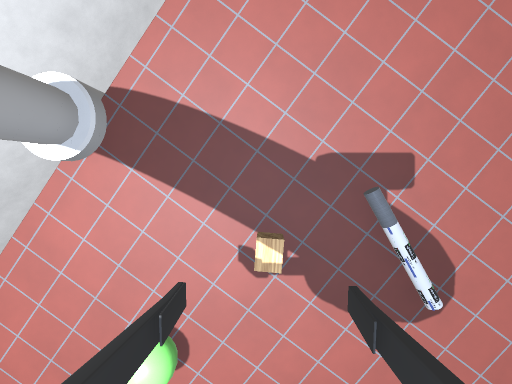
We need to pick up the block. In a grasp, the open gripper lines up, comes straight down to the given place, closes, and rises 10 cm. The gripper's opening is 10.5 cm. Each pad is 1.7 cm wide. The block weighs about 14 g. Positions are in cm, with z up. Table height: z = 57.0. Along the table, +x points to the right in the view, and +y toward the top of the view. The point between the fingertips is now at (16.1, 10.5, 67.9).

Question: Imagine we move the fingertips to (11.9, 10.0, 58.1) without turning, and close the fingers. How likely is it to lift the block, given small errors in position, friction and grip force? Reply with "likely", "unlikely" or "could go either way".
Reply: unlikely
